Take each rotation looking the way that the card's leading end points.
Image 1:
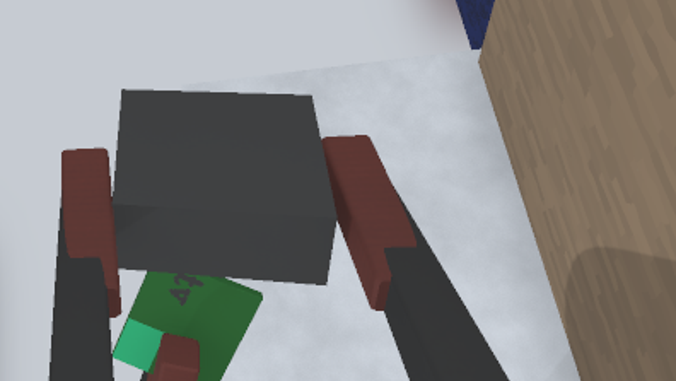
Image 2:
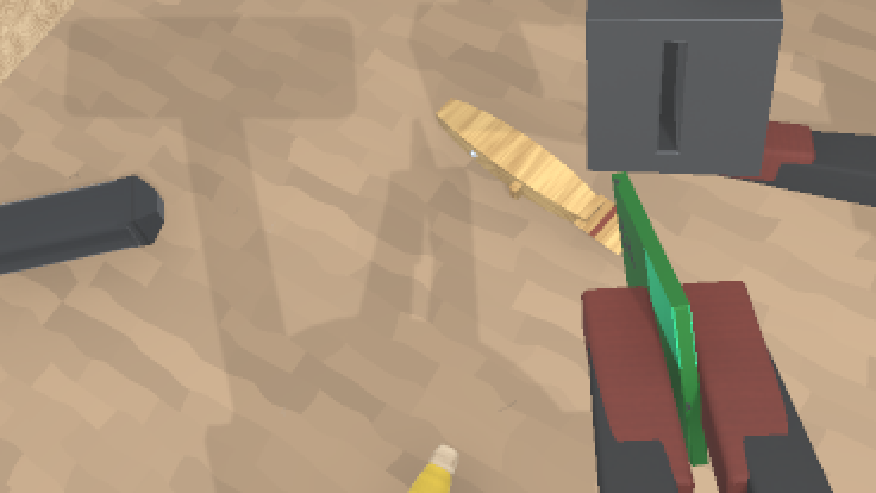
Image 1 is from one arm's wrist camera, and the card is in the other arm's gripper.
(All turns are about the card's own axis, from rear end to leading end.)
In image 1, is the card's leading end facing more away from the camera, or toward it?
Toward

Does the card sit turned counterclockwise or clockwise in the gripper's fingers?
Counterclockwise
